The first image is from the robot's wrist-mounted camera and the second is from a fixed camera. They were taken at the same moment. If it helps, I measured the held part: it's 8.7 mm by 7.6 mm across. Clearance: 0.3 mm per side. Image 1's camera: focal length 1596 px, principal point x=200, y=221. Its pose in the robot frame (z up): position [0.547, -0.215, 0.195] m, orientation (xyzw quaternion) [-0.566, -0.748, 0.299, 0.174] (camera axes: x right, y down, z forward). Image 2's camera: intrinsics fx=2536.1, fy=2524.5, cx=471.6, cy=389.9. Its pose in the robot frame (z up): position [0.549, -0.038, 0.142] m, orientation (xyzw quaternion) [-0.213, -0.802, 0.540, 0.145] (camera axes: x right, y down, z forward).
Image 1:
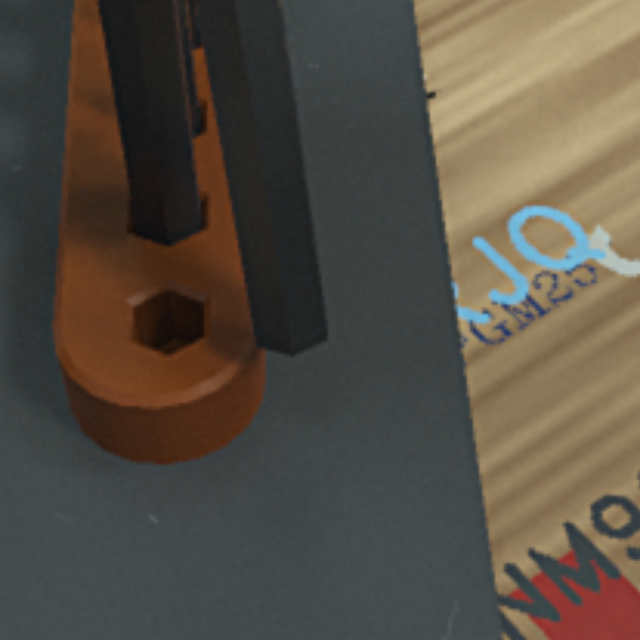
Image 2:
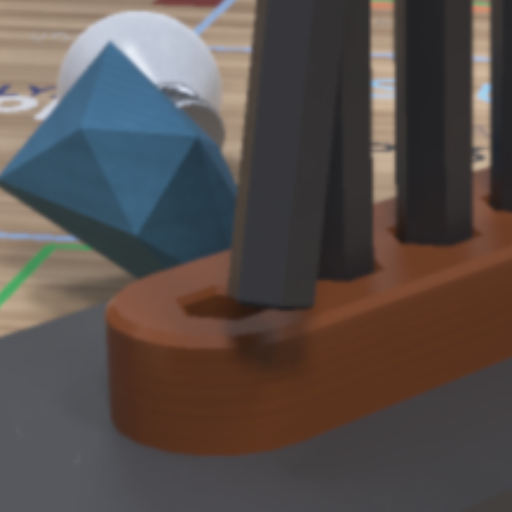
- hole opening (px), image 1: x=167, y=317
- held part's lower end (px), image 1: x=292, y=333
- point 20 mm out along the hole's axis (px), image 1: x=149, y=200
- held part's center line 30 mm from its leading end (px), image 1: x=253, y=92
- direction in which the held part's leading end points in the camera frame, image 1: [0.15, 0.81, 0.57]
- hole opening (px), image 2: x=226, y=302
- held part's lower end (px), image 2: x=269, y=305
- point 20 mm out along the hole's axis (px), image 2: x=219, y=113
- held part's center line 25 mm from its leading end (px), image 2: x=296, y=44
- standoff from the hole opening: 5.0 mm
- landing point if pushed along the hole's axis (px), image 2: x=271, y=353
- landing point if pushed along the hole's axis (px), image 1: x=293, y=360
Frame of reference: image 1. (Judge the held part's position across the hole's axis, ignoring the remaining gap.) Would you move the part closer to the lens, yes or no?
No
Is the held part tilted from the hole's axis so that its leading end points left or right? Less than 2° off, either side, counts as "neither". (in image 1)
right
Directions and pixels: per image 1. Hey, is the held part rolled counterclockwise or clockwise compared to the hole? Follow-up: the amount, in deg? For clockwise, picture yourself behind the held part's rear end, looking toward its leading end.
0°
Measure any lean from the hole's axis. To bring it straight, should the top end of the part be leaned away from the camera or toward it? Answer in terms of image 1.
Lean it 15 degrees toward the camera.
